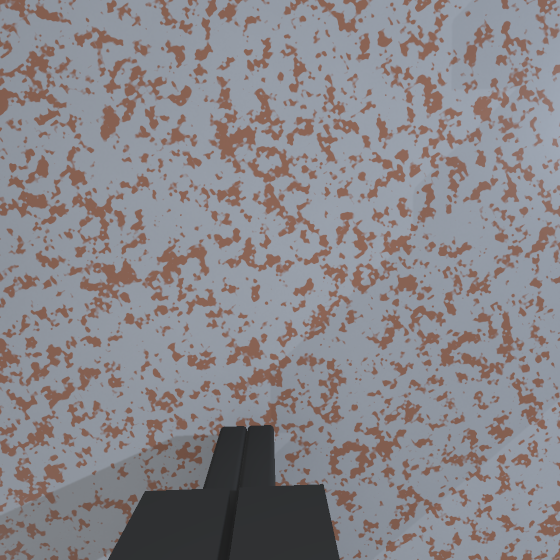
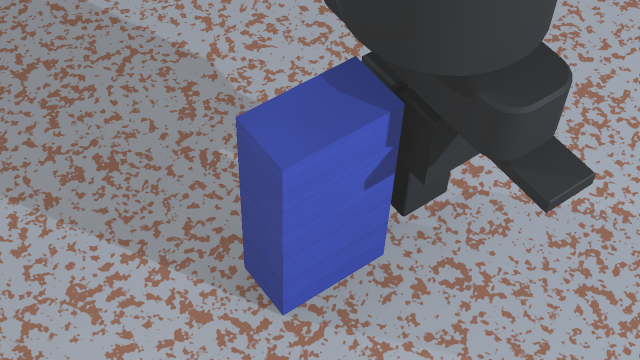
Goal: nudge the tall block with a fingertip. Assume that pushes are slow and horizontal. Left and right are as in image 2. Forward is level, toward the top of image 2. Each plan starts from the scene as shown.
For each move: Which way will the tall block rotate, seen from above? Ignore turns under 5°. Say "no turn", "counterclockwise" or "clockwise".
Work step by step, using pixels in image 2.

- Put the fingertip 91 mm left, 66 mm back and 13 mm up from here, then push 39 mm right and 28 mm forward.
Center of mass: [317, 193]
Path: [156, 320] to [274, 252]
The line of the push goes through the center of mass.
That leaves almost no lever to turn it.
Answer: no turn

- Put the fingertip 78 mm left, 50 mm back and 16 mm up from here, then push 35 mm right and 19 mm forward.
Center of mass: [317, 193]
Path: [198, 274] to [299, 230]
The line of the push goes through the center of mass.
That leaves almost no lever to turn it.
Answer: no turn
